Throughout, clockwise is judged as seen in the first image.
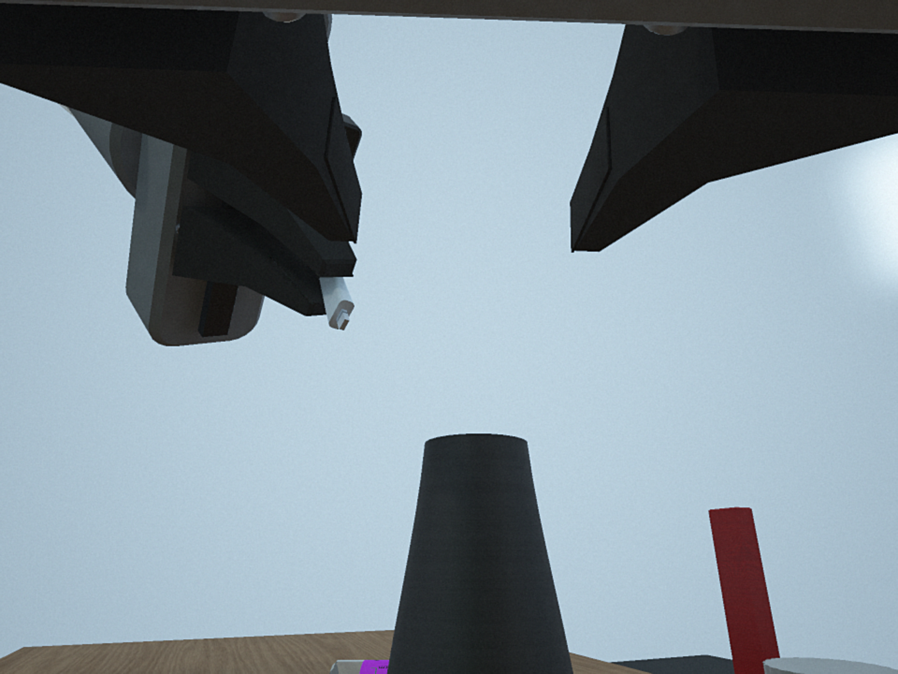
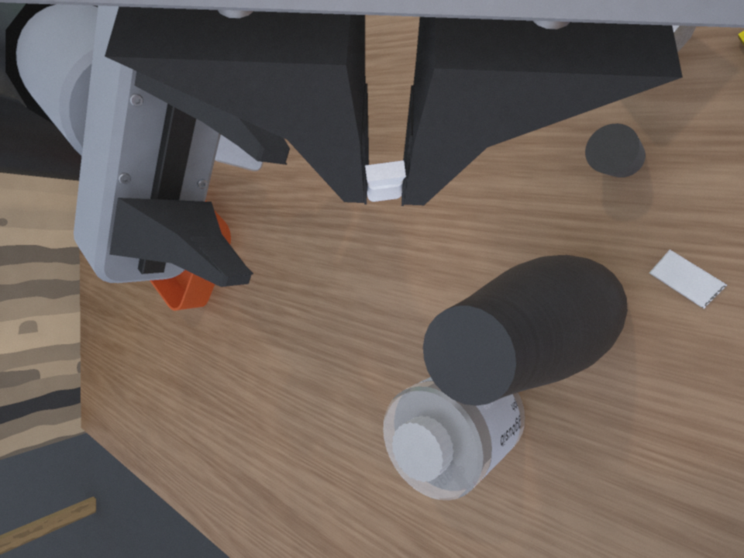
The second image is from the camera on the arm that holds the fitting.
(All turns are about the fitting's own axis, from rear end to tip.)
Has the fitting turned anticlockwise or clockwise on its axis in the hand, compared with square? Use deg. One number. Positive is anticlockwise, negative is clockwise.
-10
